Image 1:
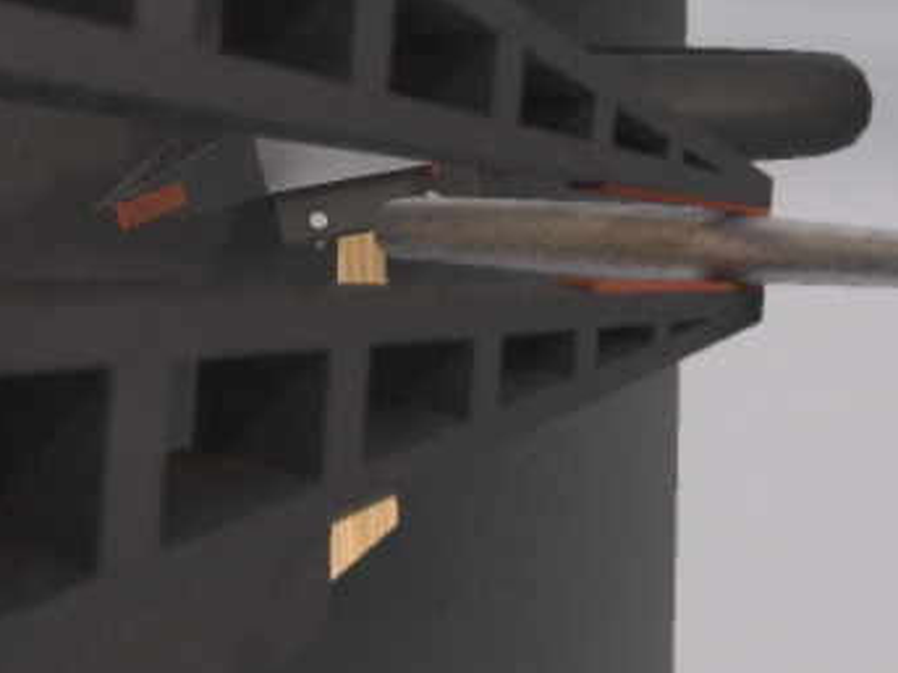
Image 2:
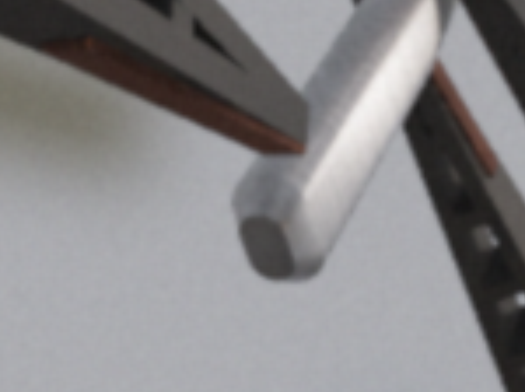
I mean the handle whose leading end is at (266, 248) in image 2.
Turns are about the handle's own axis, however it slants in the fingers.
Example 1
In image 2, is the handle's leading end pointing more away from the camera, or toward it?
toward
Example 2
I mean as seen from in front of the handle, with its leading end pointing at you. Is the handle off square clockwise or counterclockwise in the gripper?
clockwise
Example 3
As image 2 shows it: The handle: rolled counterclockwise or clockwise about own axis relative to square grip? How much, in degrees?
12° clockwise
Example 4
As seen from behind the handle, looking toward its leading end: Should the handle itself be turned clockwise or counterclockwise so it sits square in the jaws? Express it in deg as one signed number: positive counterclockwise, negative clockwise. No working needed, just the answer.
-12
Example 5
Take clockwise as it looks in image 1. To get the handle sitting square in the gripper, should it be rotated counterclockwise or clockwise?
clockwise
